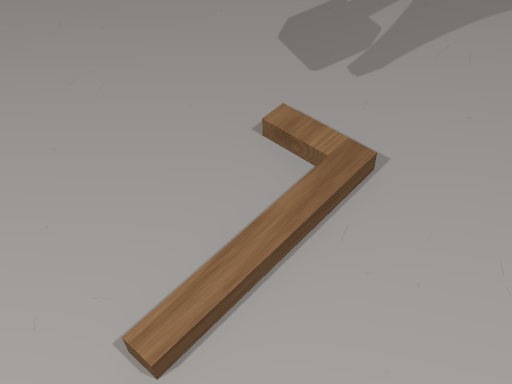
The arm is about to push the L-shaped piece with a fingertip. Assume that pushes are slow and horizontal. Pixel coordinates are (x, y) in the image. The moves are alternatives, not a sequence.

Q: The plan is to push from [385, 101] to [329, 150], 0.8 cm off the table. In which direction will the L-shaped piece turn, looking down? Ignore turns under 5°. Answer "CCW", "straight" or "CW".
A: straight

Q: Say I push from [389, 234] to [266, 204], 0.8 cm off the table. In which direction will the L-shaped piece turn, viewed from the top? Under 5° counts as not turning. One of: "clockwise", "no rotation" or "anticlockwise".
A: anticlockwise

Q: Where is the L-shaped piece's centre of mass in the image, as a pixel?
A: [276, 213]

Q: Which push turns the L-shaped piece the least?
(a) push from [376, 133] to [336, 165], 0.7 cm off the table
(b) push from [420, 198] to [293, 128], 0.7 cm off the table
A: (a)

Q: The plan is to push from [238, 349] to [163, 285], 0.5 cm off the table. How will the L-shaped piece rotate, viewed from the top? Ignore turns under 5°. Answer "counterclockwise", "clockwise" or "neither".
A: clockwise

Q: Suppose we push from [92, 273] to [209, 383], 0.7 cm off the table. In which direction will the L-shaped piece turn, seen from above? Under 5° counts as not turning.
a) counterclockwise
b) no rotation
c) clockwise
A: a

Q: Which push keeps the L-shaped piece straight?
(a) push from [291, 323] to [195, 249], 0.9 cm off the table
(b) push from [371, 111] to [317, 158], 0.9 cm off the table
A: (b)

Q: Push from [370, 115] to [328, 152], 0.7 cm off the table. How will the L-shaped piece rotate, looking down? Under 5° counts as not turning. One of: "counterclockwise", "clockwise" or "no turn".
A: no turn
